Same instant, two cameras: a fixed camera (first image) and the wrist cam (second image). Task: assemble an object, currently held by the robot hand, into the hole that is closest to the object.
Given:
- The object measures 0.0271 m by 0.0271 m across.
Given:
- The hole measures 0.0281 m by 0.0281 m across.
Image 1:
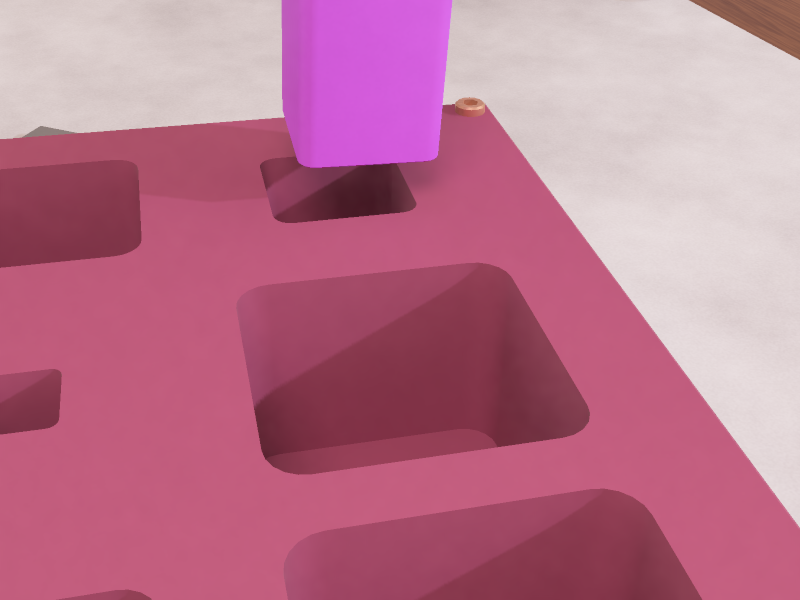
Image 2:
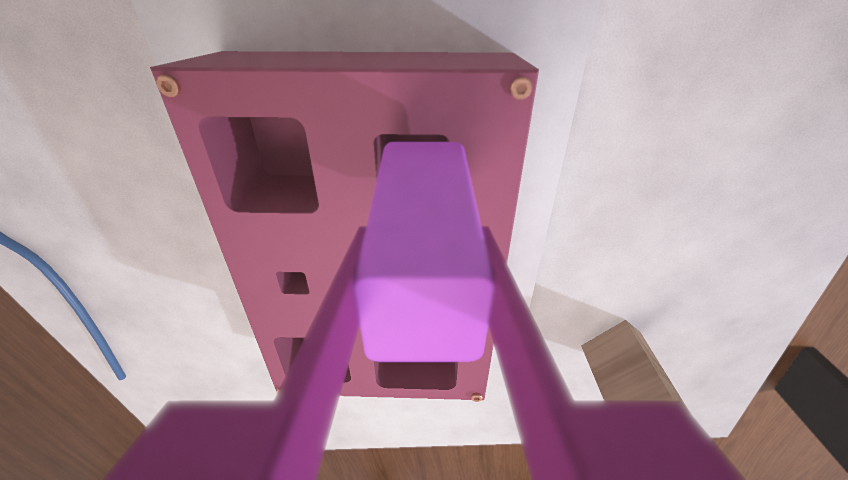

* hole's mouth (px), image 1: (335, 184)
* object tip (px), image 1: (357, 131)
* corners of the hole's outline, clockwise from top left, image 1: (257, 159), (389, 148), (420, 210), (275, 224)
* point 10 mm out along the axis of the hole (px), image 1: (335, 138)
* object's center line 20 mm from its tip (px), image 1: (361, 35)
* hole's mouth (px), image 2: (412, 170)
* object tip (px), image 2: (423, 178)
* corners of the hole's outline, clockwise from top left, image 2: (372, 133), (450, 134), (447, 203), (378, 202)
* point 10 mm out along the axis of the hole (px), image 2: (410, 181)
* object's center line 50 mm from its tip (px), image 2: (423, 274)
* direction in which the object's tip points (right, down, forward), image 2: [0.00, -0.61, 0.79]
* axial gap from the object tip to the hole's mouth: 10 mm
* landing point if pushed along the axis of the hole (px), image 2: (424, 167)
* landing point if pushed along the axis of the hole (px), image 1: (358, 178)
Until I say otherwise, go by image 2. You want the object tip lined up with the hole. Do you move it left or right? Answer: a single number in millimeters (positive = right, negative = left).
-5
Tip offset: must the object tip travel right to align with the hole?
no
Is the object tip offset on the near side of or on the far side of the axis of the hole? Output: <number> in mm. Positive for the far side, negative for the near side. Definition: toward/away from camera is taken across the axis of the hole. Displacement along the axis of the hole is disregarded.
-2
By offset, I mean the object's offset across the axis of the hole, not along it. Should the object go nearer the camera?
No
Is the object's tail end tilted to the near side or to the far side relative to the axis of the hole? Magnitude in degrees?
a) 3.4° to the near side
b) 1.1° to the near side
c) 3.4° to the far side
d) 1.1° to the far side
c
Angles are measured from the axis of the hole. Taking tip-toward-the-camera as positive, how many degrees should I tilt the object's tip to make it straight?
-3.4 degrees
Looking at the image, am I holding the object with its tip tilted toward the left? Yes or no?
Yes
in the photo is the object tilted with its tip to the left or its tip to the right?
left
